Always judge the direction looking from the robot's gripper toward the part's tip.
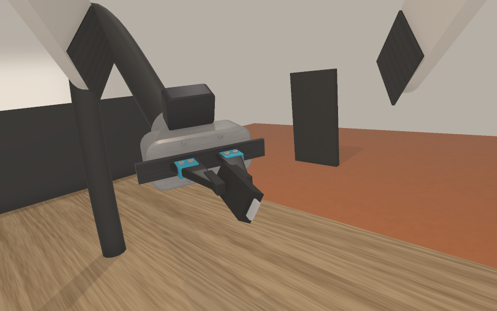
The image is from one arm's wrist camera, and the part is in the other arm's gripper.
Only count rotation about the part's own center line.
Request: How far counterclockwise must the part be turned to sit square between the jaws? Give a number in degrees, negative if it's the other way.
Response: -30
